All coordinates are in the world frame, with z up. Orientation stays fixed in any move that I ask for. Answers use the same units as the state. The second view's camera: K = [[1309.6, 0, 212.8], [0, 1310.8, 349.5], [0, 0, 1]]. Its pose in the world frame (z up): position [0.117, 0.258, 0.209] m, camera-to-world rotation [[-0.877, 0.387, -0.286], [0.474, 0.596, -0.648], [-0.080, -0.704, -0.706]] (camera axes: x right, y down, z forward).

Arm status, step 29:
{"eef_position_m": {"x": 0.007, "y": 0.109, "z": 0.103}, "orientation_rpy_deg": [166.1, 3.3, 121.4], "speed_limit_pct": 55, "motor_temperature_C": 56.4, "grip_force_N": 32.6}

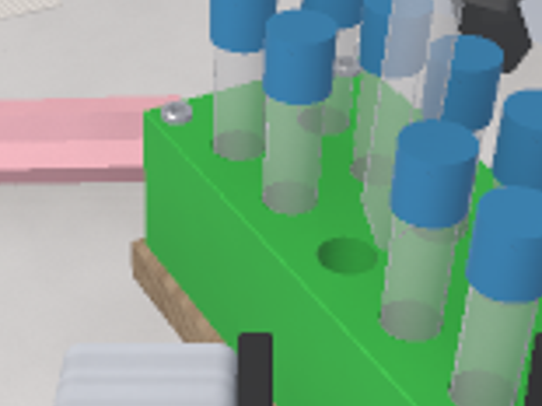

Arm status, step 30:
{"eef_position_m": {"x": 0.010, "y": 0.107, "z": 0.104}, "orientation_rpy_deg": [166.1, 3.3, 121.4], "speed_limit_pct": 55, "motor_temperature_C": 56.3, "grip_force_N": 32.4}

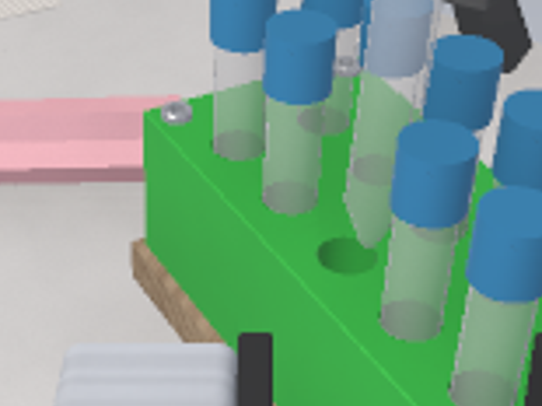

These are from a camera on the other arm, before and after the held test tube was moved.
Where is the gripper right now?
{"x": 0.010, "y": 0.107, "z": 0.104}

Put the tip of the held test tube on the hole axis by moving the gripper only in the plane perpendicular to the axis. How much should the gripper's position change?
{"x": 0.000, "y": -0.006, "z": 0.000}

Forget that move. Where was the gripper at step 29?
{"x": 0.007, "y": 0.109, "z": 0.103}
